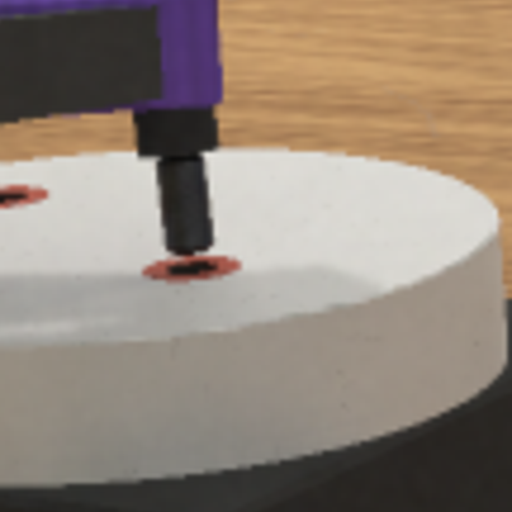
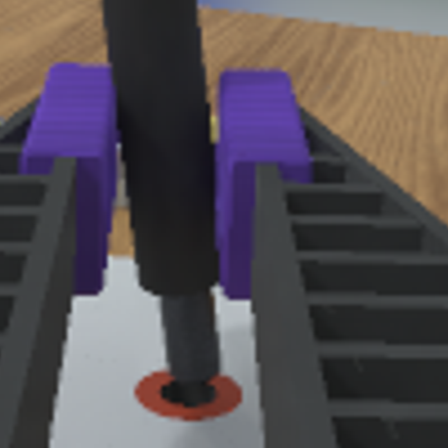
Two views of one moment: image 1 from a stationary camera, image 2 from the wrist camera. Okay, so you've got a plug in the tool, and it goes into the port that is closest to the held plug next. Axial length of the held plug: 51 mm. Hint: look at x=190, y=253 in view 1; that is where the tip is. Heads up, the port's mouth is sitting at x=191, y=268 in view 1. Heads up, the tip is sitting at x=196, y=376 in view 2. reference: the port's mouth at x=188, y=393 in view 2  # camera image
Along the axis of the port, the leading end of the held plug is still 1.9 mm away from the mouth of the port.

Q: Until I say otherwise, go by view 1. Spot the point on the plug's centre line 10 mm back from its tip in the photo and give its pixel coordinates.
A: x=180, y=162

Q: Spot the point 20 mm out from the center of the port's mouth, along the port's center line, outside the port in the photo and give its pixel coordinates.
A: x=178, y=89

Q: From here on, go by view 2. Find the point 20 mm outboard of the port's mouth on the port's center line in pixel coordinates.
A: x=196, y=204

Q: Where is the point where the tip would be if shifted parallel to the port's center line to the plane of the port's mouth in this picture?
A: x=195, y=393

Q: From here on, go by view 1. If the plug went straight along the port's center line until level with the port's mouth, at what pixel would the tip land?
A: x=192, y=270

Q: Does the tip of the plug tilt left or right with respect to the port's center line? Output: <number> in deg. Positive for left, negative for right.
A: -2.3

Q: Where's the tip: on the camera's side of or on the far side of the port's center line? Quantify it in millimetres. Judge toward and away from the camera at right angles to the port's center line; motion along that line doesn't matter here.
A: Camera's side, 1 mm

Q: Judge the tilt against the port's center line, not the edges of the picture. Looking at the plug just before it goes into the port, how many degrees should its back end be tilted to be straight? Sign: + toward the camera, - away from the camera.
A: +8.5°

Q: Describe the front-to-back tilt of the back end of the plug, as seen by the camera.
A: Leaning away from the camera
